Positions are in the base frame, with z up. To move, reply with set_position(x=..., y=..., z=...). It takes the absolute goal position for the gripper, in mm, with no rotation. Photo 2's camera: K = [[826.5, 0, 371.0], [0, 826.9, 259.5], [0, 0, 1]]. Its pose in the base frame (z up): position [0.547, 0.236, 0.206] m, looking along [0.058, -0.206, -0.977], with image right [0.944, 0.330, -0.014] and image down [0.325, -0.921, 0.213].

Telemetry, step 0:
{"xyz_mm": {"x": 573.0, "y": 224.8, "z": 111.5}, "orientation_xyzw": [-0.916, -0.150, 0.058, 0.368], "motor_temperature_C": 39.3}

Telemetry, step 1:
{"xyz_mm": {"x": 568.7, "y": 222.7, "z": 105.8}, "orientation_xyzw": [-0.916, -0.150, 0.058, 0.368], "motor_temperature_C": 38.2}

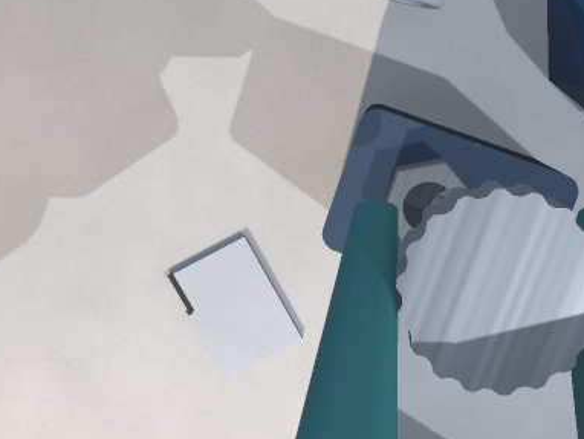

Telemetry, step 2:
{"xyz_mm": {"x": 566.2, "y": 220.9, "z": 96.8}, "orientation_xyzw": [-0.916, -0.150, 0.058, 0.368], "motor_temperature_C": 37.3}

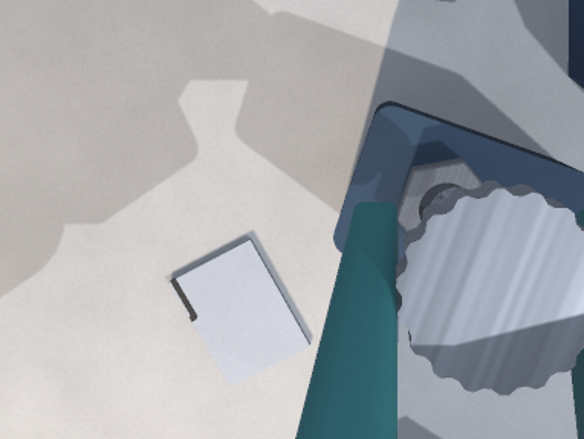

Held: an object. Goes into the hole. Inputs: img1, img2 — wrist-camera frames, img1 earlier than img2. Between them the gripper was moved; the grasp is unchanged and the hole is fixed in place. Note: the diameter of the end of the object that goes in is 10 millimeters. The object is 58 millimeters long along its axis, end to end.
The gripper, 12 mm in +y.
set_position(x=566.2, y=232.9, z=96.8)

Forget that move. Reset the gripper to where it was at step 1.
set_position(x=568.7, y=222.7, z=105.8)

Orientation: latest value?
[-0.916, -0.150, 0.058, 0.368]

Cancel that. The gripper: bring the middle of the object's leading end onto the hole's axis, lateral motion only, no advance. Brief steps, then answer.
Now at {"x": 566.2, "y": 220.9, "z": 96.8}
Move by {"x": -0.3, "y": -1.4, "z": 0.0}
x: 566.2 - 0.3 = 565.9
y: 220.9 - 1.4 = 219.5
z: 96.8 + 0.0 = 96.8
Answer: set_position(x=565.9, y=219.5, z=96.8)
